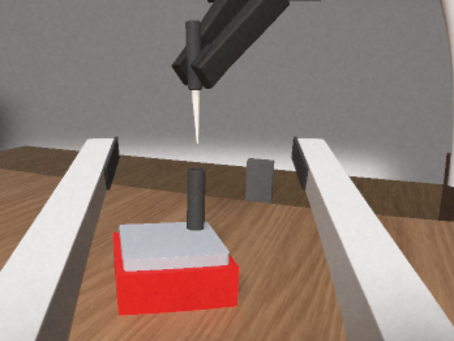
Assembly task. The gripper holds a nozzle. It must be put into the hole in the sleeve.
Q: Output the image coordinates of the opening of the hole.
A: (196, 169)
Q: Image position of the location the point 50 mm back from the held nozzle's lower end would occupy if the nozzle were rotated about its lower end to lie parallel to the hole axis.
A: (198, 76)
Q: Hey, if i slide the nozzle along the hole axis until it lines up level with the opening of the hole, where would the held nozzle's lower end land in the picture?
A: (197, 169)
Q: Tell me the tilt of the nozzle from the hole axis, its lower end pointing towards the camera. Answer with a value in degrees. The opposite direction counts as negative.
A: -3
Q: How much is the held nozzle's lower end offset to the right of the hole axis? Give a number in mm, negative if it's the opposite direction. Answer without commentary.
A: 0
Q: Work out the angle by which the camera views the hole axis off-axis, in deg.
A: 78°
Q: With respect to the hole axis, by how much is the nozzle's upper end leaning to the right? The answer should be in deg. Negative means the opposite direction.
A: -3
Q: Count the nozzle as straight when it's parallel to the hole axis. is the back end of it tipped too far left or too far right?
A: left
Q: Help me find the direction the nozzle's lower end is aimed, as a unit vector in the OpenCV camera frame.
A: [0.04, 0.97, 0.23]
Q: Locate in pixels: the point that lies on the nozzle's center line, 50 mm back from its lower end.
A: (195, 76)
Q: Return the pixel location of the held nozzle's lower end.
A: (197, 143)
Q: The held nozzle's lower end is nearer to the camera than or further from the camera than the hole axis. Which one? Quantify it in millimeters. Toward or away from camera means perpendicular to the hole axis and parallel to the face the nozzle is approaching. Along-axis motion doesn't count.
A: Unclear from this view: probably between 13 mm nearer and 8 mm further. A closer look or another angle would help.
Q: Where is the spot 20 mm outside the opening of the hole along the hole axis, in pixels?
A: (197, 143)
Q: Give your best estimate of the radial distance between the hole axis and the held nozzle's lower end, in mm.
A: 1 mm
